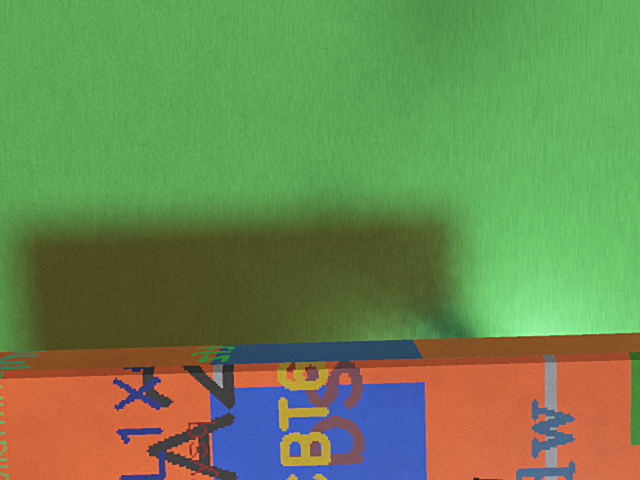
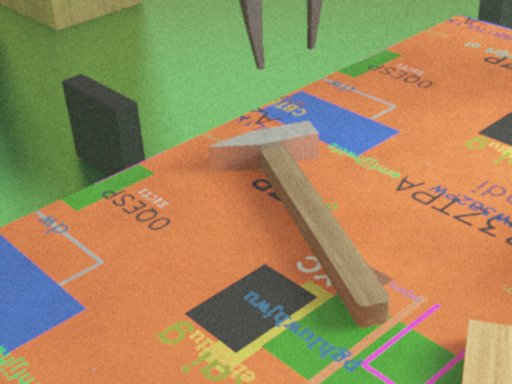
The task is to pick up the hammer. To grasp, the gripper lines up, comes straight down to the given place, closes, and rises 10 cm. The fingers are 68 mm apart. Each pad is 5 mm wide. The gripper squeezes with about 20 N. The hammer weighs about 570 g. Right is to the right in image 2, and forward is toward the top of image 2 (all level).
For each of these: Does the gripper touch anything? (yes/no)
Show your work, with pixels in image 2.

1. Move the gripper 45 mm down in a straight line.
Path of the gripper's tip: [286, 58] to [287, 96]
Height above the table: 52 mm to 7 mm
Nothing is in the way.
Answer: no
